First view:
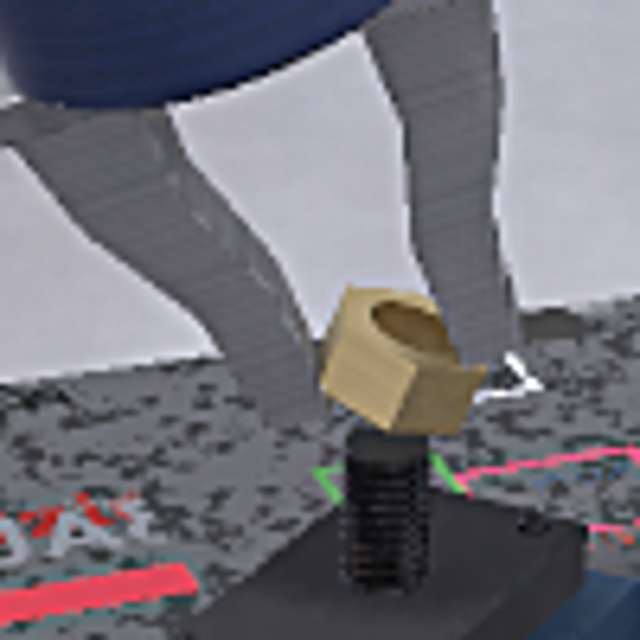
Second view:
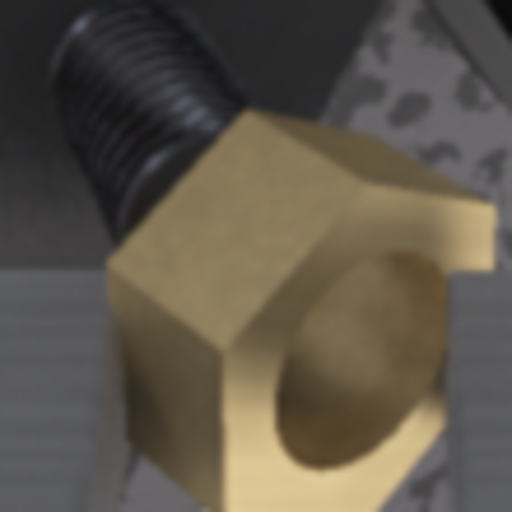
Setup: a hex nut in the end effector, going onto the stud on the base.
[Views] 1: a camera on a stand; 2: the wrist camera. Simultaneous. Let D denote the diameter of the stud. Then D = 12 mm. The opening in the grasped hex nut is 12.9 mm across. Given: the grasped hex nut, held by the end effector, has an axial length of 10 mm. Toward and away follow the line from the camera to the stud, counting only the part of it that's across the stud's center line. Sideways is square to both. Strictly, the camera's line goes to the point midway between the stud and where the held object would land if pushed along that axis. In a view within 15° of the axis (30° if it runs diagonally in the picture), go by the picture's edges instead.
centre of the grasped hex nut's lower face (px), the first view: (386, 393)
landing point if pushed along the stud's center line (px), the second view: (212, 215)
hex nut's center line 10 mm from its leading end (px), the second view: (363, 359)

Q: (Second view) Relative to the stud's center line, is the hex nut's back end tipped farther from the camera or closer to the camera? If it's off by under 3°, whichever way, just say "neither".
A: farther

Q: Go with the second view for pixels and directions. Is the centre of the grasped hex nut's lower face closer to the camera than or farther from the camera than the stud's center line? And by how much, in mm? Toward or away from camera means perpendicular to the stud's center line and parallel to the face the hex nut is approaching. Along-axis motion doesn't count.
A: closer, 0.2 mm

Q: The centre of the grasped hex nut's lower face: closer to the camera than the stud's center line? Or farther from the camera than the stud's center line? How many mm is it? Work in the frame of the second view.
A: closer, 0.2 mm

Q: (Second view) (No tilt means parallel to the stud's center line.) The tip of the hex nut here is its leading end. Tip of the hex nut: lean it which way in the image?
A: Right
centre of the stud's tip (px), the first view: (386, 441)
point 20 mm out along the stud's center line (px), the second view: (322, 415)
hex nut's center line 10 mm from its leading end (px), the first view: (416, 330)
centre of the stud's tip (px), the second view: (212, 217)
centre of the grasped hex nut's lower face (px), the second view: (246, 276)
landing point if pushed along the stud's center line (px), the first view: (386, 440)
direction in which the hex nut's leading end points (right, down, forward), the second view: [-0.67, -0.28, 0.68]
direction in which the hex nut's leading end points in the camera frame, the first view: [-0.45, 0.84, 0.30]

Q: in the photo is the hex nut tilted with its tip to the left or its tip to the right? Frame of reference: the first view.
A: left
